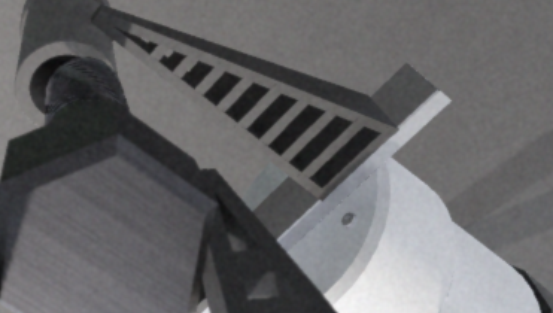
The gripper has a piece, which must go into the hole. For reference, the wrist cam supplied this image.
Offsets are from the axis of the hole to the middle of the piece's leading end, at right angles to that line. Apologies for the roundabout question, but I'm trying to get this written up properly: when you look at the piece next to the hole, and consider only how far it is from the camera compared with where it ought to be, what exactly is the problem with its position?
It's too close to the camera
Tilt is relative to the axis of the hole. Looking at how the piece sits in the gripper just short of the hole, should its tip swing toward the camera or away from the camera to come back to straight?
Its tip should swing 10° toward the camera.
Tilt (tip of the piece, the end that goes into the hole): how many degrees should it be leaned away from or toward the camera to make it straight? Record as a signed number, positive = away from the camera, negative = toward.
-10°
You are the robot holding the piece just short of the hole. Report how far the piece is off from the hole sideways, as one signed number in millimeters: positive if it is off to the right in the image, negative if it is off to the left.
+5 mm
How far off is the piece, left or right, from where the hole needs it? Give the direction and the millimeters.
5 mm right
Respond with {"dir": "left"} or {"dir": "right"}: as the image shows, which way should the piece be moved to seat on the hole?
{"dir": "left"}
